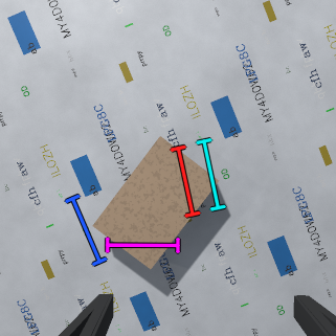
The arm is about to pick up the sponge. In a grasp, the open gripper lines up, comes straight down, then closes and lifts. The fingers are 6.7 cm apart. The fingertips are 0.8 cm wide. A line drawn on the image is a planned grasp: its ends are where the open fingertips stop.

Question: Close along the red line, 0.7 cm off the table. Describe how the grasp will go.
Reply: A finger hits the sponge on the way in.
